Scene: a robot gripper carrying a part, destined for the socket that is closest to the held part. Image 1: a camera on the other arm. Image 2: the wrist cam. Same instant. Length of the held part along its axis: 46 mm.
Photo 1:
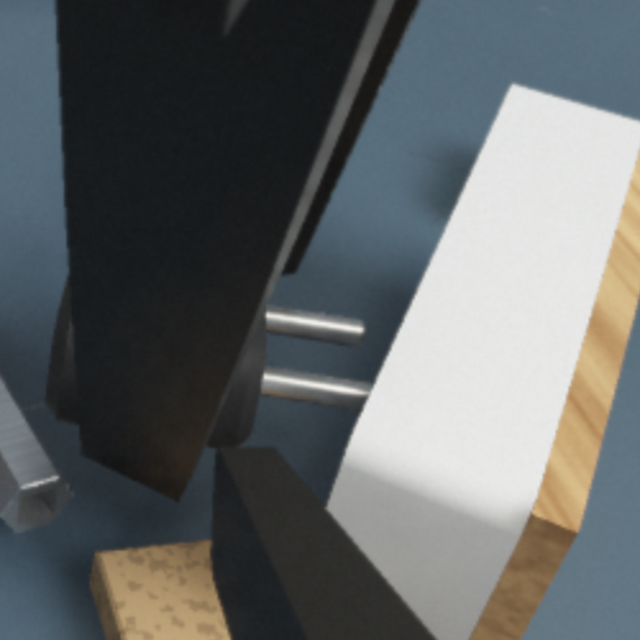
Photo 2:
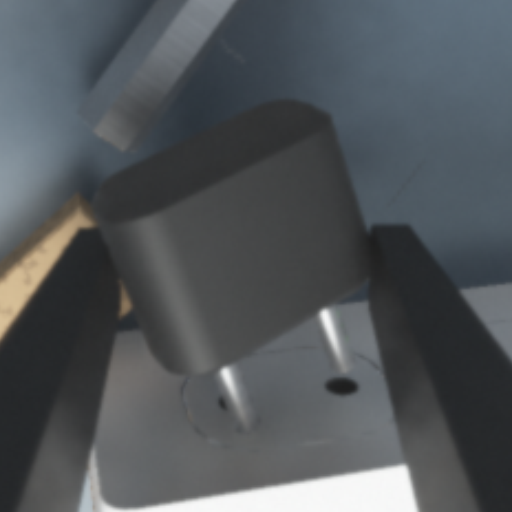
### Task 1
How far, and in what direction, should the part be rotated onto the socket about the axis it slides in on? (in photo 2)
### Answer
13 degrees clockwise
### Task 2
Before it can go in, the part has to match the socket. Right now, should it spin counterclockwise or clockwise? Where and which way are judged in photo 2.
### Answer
clockwise
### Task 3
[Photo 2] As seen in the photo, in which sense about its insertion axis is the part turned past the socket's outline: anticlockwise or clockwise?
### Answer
anticlockwise
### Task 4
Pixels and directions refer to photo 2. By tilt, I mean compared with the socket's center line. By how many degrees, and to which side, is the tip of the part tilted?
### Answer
17° to the right
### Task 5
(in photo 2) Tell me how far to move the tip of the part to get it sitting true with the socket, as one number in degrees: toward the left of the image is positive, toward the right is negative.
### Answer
17°
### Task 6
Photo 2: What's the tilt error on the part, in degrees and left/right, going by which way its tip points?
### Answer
17° right
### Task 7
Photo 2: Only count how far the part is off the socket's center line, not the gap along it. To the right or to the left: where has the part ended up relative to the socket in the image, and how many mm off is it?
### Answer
To the right, 1.4 mm
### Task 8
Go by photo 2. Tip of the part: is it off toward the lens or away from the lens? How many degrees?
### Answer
Away from the lens, 4°
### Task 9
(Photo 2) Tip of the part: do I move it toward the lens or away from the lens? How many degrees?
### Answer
Toward the lens, 4°
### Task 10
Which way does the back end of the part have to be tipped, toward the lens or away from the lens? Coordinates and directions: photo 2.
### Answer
Away from the lens
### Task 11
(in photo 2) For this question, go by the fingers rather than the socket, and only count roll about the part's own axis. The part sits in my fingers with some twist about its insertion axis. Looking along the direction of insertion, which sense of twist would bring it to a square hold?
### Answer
Clockwise
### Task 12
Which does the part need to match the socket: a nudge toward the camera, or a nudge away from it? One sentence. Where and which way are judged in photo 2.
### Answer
It needs a nudge away from the camera.
